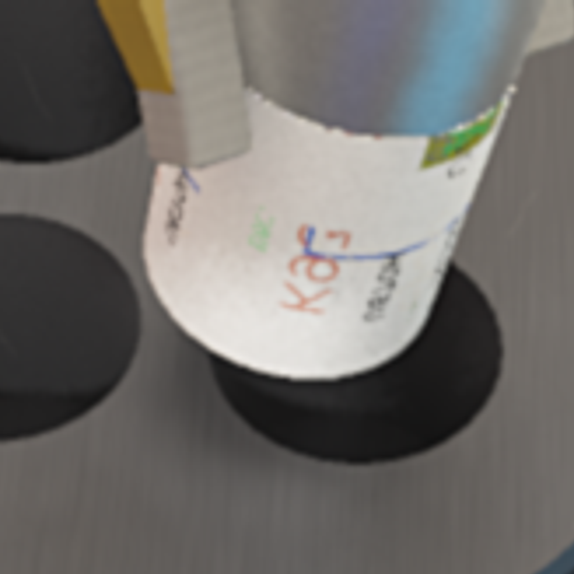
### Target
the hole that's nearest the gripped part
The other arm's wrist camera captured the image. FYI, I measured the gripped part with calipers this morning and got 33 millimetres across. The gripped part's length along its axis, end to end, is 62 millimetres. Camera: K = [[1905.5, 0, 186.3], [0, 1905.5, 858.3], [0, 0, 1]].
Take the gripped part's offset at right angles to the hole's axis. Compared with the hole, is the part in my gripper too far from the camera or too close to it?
It's too far from the camera.

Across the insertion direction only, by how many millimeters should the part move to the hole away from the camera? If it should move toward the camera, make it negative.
-3.8 mm

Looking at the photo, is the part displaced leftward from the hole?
Yes

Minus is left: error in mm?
-8.2 mm

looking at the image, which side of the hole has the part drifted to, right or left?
left

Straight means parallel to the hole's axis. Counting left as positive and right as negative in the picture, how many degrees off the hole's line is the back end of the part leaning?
-10°

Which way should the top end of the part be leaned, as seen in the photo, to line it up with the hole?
Left

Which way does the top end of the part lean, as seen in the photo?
Right

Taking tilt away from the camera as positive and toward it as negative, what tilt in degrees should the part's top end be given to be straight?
-3°
